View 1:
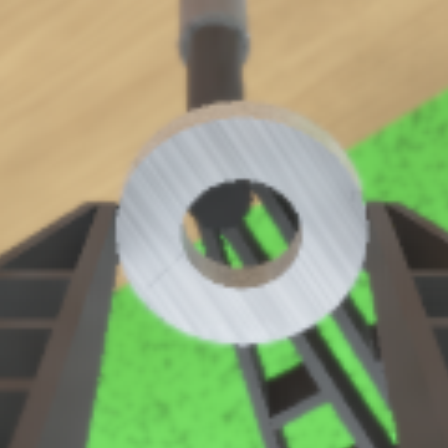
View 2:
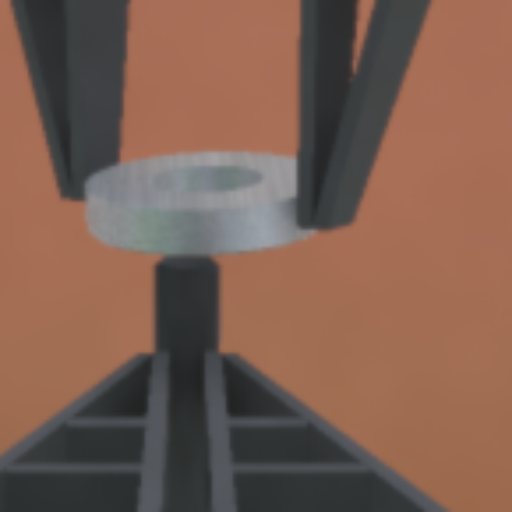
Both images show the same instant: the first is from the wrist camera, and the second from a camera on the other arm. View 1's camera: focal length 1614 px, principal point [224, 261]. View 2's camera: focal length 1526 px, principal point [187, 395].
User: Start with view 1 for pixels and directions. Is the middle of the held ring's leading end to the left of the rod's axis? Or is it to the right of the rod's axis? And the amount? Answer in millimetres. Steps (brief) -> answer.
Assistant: Leading end at [241, 214], rod at [219, 202]
Gap along the axis ≈ 4.1 mm
Pushed straight on, it lands at [240, 198]
Its miss has a component of 21.5 px right
Scale that way ≈ 10.13 px/mm
Offset = 21.5 / 10.13 = 2.1 mm
=> right, 2.1 mm

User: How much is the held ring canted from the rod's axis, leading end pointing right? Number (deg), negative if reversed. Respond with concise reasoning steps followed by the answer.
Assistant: Leading end at [241, 214]
10 mm back along its center line: [241, 261]
If it were straight, that would be at [244, 259]
The difference has a component of 3.8 px left
At about 11.01 px/mm, that's 3.8 / 11.01 = 0.3 mm
Its tail end leans asin(0.3 / 10) = 2° that way, so its leading end points right
=> 2

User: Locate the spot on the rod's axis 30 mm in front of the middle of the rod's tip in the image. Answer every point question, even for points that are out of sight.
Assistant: [224, 346]

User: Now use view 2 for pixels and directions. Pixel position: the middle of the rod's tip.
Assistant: [187, 260]

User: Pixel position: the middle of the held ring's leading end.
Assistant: [207, 223]

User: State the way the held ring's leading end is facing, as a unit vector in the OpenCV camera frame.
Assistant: [0.04, 0.93, 0.37]

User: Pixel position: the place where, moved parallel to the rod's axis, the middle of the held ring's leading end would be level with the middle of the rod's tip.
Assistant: [207, 262]

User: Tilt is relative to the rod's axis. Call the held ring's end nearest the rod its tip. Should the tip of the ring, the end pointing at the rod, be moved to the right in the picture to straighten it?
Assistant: No

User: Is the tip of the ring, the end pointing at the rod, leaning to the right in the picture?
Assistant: Yes

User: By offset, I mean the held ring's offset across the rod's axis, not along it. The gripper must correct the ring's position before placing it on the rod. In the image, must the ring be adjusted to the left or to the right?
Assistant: To the left
